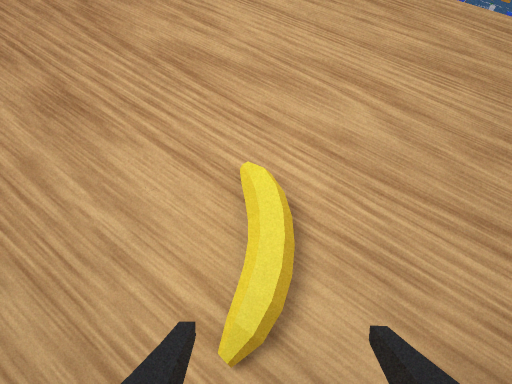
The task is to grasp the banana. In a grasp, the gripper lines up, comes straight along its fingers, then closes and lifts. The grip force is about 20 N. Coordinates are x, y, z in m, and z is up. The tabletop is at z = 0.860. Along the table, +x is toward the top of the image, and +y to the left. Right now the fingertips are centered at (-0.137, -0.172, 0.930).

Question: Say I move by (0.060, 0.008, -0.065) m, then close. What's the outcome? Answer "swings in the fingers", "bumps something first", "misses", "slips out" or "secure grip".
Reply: secure grip

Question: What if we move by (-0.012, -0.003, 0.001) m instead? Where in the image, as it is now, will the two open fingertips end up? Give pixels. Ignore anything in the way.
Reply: (201, 368) and (387, 373)

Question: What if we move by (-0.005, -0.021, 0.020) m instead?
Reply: (257, 339) and (474, 344)
